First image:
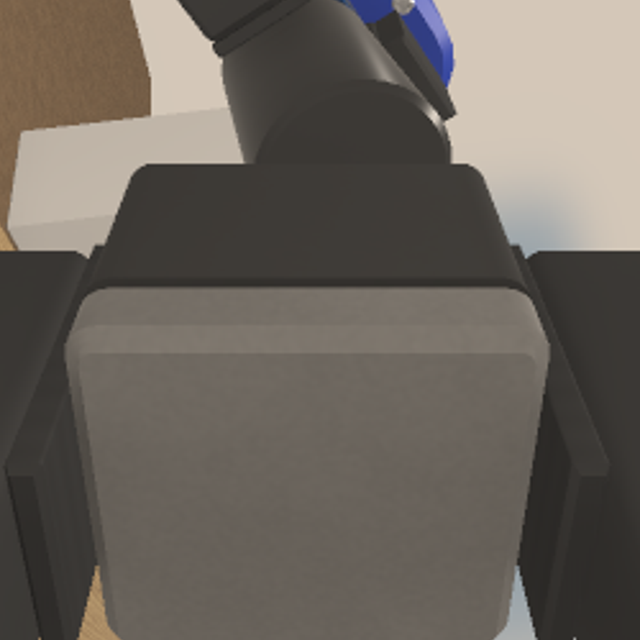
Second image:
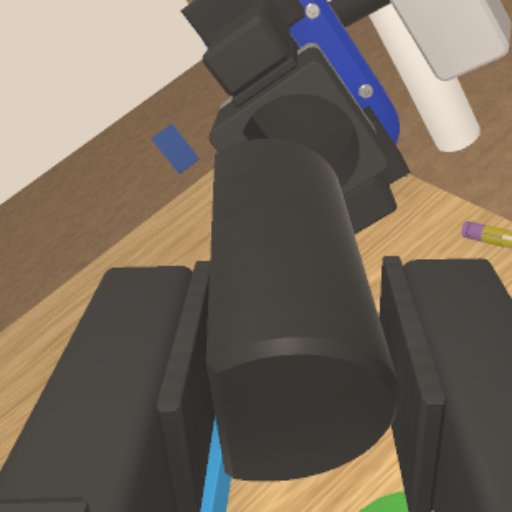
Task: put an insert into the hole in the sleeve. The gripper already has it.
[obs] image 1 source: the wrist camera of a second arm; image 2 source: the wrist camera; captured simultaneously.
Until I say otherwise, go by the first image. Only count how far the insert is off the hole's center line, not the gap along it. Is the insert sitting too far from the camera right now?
Yes
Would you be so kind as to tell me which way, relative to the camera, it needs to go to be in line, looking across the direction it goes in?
Toward the camera
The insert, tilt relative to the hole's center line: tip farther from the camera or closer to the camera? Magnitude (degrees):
0 degrees
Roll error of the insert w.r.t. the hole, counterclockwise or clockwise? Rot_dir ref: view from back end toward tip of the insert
clockwise
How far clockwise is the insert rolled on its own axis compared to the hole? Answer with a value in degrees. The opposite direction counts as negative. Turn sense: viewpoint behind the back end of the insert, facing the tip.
34
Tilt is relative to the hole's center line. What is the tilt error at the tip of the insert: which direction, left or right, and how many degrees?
Right, 11°
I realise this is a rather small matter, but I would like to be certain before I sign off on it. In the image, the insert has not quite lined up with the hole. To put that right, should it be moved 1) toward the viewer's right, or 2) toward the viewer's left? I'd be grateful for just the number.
2
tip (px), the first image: [356, 179]
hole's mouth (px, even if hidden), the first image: [307, 305]
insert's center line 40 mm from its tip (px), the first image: [302, 73]
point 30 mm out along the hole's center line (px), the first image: [307, 161]
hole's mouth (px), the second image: [299, 151]
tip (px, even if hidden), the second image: [264, 200]
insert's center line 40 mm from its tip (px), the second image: [282, 396]
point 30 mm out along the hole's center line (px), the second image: [301, 211]
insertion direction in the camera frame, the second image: [-0.01, -0.41, 0.91]
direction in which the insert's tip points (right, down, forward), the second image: [-0.11, -0.55, 0.83]
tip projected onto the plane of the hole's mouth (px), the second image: [270, 138]
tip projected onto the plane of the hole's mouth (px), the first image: [373, 335]
